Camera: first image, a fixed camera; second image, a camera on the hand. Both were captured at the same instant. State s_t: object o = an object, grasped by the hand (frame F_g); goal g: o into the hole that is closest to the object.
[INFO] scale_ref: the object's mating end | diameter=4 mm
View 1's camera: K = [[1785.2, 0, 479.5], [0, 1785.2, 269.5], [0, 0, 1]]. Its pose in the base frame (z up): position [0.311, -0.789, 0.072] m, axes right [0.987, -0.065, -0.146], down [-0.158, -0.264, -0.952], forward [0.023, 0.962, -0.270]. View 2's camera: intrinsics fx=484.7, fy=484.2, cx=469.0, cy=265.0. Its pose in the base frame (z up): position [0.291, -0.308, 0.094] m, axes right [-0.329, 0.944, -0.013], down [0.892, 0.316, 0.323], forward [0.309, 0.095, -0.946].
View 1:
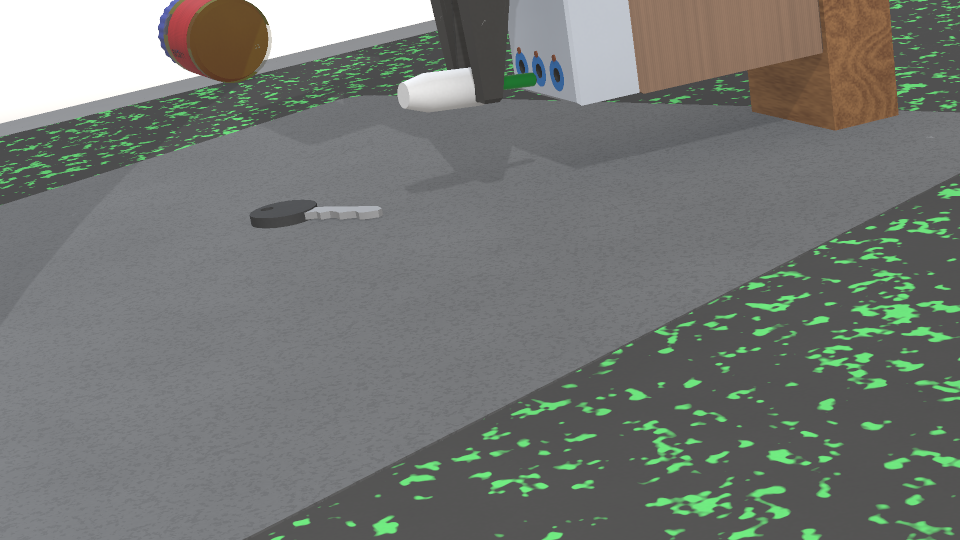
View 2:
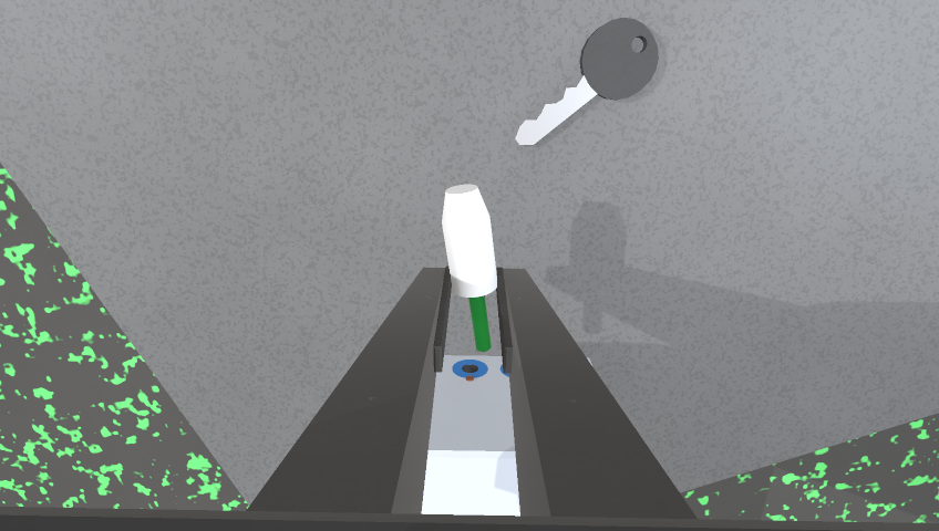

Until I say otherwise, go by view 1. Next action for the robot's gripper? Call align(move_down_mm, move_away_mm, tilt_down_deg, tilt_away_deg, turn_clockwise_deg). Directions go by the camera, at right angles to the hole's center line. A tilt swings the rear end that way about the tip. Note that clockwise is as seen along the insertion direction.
align(0.3, -3.5, 4, 9, 0)
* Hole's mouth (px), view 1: [556, 75]
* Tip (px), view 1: [534, 79]
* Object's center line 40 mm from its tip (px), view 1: [410, 94]
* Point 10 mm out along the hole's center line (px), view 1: [524, 82]
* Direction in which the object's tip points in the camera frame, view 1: [0.86, -0.16, 0.48]
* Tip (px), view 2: [483, 348]
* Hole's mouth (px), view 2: [470, 368]
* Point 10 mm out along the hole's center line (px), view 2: [470, 333]
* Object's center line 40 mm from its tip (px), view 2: [462, 198]
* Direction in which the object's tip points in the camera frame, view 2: [0.13, 0.90, 0.42]
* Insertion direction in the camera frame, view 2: [-0.01, 0.95, 0.32]
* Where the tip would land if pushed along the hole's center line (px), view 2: [483, 368]
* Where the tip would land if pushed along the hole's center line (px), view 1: [551, 75]
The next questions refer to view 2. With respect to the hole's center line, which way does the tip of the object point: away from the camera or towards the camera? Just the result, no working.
Away
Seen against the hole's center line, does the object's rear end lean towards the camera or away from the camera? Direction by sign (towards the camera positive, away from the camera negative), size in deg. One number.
6
